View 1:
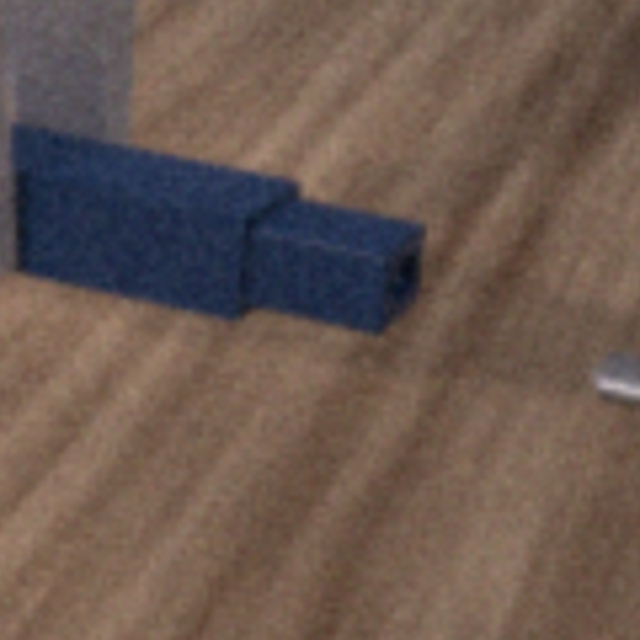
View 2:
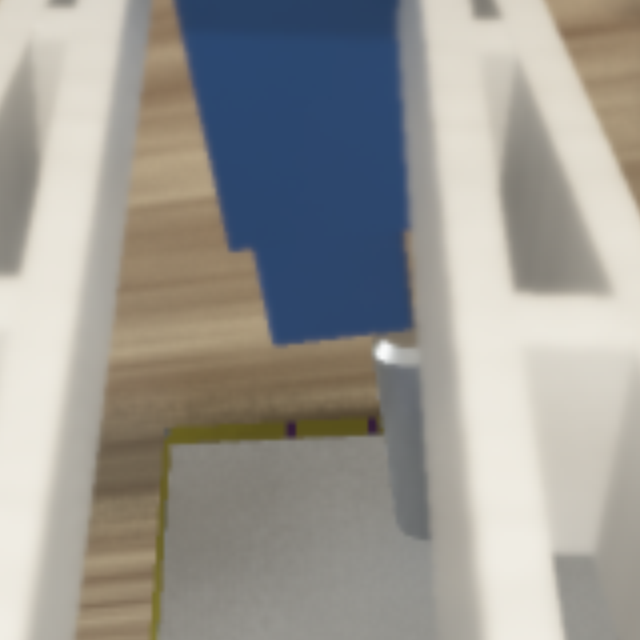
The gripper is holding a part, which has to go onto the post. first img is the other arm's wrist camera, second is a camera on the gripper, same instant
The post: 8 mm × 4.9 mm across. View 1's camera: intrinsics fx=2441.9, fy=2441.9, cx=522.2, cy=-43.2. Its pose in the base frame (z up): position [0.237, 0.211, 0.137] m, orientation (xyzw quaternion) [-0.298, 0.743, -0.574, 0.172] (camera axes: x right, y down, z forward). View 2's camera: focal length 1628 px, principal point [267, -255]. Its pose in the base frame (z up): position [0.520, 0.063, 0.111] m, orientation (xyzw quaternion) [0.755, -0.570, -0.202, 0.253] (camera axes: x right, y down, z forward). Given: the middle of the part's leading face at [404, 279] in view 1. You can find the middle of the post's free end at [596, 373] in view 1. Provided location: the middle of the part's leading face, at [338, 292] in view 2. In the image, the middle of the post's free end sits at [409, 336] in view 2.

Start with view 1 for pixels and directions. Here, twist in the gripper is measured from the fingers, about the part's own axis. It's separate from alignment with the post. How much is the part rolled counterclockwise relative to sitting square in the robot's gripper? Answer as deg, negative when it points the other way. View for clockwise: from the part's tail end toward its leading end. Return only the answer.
5
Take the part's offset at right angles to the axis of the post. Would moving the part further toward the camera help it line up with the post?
No
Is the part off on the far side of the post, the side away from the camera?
No
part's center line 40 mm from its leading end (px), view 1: [75, 209]
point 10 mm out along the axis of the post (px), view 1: [510, 354]
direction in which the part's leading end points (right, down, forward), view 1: [0.95, 0.17, -0.27]
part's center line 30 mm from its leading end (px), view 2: [303, 68]
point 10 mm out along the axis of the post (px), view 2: [403, 278]
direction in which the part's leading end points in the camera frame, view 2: [0.12, 0.79, 0.61]
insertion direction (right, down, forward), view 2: [0.12, 0.79, 0.61]
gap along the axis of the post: 21.3 mm
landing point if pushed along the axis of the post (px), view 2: [359, 420]
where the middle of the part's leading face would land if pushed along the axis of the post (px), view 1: [590, 319]
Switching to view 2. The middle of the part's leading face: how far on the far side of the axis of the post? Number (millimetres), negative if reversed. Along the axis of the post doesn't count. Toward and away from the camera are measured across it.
-8.3
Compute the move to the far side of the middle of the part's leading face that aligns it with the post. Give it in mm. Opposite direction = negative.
8.3
